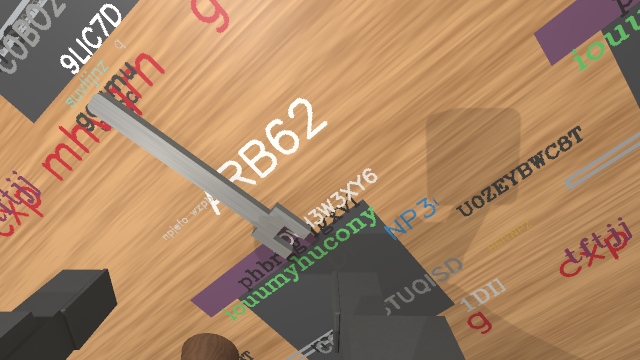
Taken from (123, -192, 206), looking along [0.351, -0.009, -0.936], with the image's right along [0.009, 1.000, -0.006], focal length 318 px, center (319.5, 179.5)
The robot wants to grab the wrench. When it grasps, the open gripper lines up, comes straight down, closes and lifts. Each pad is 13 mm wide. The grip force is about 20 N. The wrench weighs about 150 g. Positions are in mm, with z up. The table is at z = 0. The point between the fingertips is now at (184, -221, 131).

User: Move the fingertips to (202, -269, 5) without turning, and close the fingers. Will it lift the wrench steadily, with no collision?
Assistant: Yes.

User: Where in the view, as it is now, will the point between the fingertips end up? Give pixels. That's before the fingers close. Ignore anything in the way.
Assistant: (210, 185)

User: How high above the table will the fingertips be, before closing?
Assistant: 5 mm

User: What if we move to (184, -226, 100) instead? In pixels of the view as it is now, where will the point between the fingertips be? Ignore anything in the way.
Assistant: (235, 232)

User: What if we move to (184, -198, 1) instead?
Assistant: (314, 157)
